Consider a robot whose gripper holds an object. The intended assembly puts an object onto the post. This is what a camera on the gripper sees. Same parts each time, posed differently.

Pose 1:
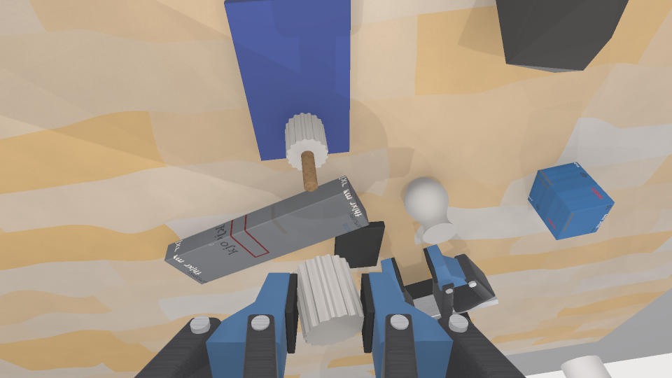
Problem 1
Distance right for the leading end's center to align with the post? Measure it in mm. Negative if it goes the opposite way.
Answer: 0
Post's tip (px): (311, 189)
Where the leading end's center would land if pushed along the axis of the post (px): (311, 188)

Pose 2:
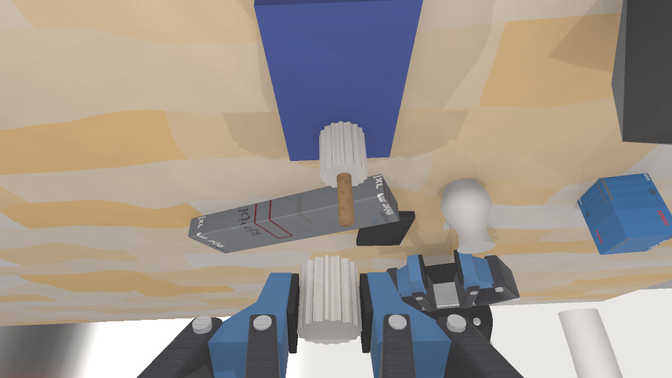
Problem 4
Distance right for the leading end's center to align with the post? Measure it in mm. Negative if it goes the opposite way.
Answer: 7
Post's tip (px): (346, 225)
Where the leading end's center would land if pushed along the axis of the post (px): (327, 222)

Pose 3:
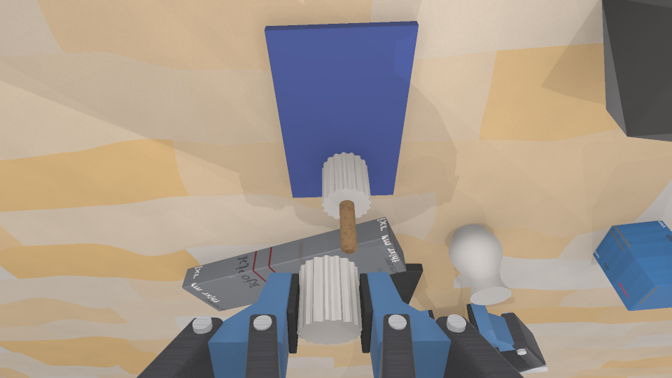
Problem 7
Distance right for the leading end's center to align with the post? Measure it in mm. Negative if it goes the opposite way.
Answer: 7
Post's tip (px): (349, 251)
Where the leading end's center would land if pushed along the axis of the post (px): (328, 252)

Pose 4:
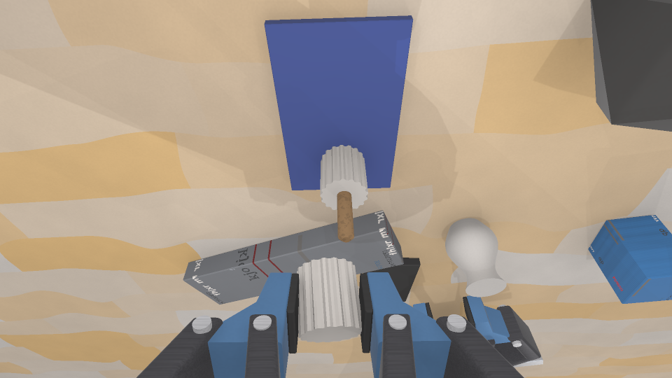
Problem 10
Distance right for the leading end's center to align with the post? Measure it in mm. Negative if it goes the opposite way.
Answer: 7
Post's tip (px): (346, 239)
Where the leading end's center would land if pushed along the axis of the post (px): (326, 239)

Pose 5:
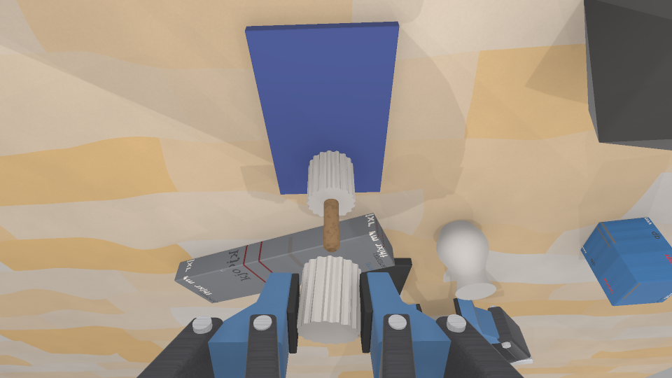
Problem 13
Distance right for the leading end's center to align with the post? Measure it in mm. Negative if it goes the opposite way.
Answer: 0
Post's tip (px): (331, 250)
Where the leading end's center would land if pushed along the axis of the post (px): (331, 247)

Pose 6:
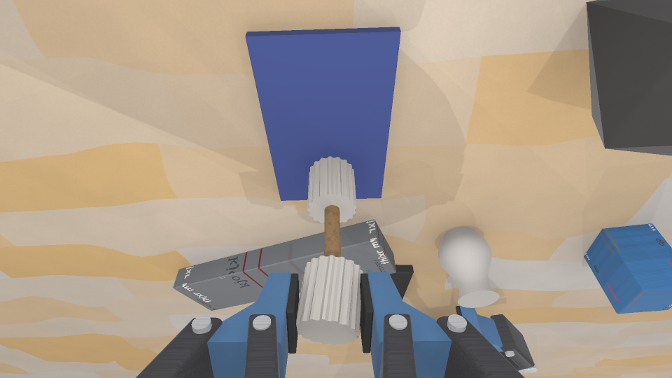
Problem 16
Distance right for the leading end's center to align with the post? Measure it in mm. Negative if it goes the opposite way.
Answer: 0
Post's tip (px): (332, 257)
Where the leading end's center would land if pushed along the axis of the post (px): (333, 255)

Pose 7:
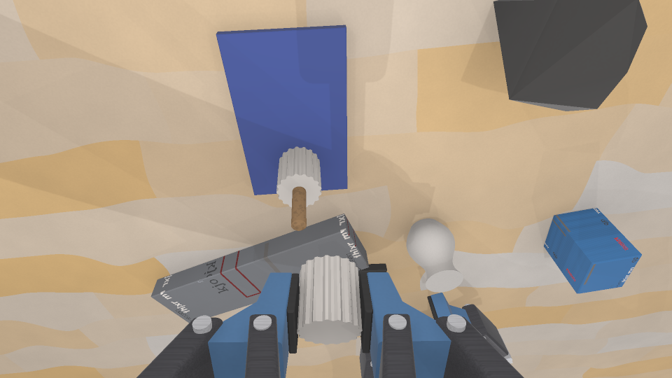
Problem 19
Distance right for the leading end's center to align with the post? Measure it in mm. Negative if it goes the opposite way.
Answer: -11
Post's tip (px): (298, 228)
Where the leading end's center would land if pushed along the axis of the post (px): (325, 225)

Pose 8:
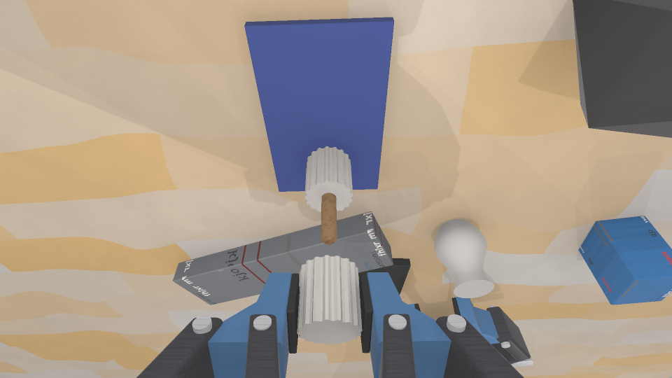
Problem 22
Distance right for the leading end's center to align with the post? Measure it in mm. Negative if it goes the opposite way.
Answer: 0
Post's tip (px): (329, 242)
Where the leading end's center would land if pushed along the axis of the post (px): (329, 242)
